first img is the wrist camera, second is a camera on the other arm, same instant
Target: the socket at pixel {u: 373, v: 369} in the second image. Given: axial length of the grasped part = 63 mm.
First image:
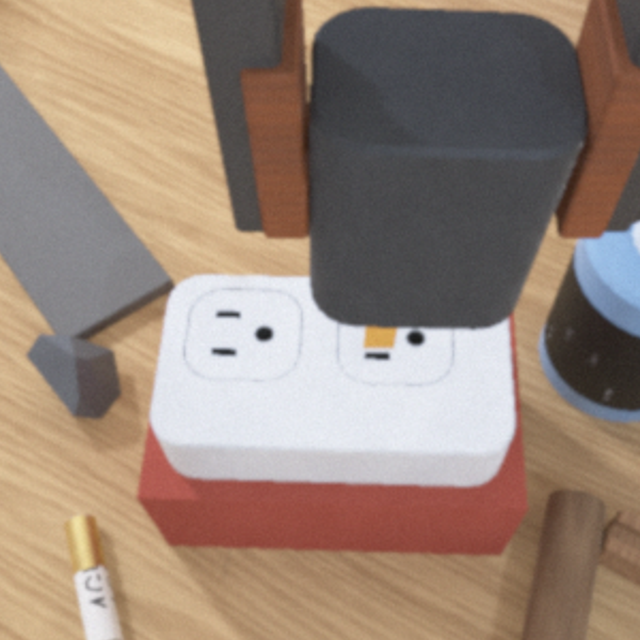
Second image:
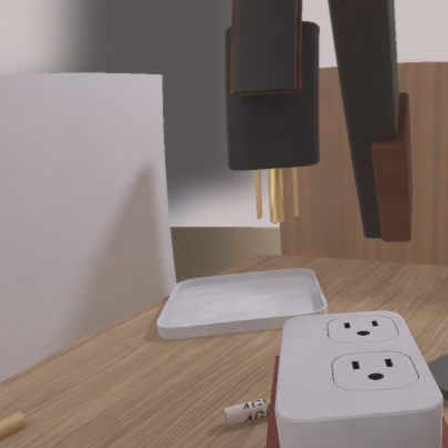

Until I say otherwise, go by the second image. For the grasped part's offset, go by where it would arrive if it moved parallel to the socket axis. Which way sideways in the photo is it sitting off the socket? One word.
left
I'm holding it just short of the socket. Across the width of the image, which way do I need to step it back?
To the right.
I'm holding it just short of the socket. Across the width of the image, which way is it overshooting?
To the left.
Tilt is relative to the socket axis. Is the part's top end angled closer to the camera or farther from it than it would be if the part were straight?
It's angled closer to the camera.
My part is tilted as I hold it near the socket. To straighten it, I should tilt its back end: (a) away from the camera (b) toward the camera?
a
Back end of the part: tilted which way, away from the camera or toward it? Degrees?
Toward the camera, 2°
